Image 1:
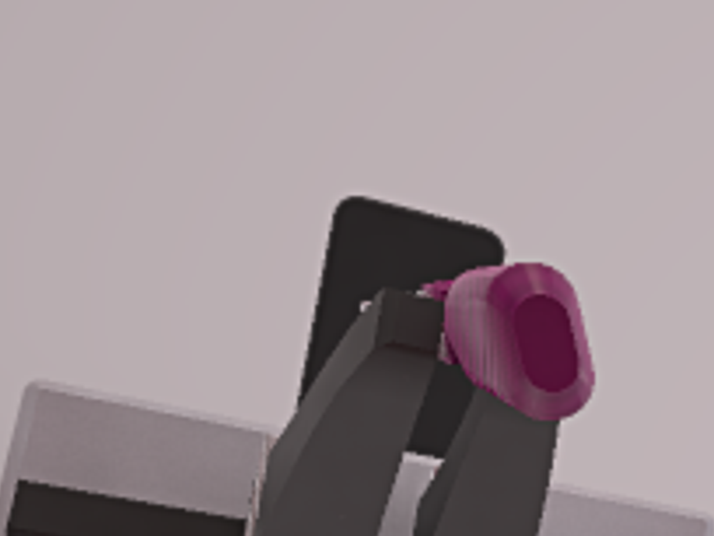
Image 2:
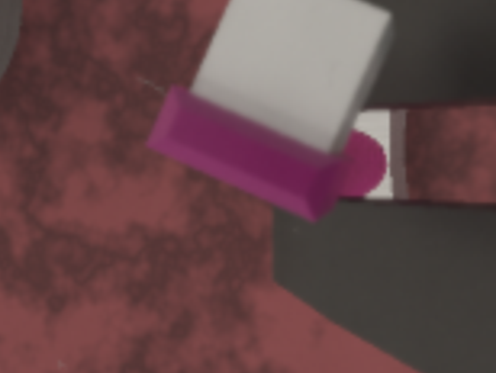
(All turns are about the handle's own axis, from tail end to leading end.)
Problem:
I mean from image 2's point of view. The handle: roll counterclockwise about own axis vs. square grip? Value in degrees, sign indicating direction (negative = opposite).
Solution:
-24

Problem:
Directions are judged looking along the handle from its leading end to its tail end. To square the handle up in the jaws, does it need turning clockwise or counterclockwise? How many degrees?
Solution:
clockwise, 24°

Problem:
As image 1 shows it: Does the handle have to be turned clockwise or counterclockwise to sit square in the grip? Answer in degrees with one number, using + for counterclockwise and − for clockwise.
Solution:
-24

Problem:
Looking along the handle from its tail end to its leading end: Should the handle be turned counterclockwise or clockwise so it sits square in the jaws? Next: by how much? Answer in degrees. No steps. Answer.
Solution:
counterclockwise, 24°
